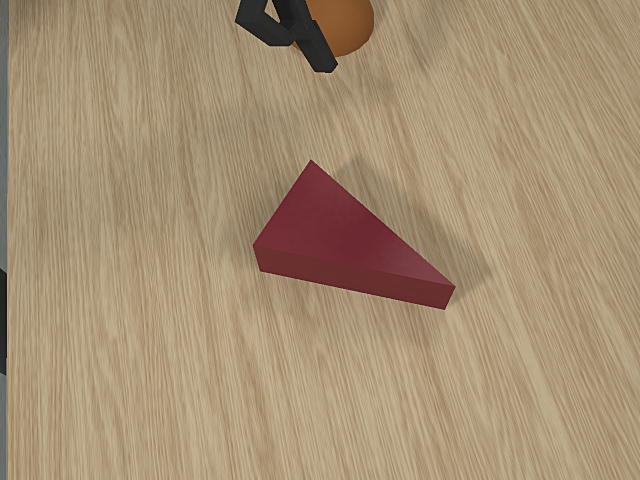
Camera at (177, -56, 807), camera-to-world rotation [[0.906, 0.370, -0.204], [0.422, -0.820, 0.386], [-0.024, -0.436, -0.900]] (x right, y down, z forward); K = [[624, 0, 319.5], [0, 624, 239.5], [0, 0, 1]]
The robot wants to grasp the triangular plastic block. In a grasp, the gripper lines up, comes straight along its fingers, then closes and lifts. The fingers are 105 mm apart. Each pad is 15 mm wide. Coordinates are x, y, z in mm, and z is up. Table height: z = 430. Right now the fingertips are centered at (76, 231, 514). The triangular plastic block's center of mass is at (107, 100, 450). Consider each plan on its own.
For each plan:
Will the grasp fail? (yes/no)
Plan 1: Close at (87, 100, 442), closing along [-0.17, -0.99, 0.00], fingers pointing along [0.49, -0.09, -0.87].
no
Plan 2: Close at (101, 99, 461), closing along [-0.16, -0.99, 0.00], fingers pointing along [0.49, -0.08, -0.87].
no
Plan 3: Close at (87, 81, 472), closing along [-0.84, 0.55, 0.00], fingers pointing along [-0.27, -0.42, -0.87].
yes
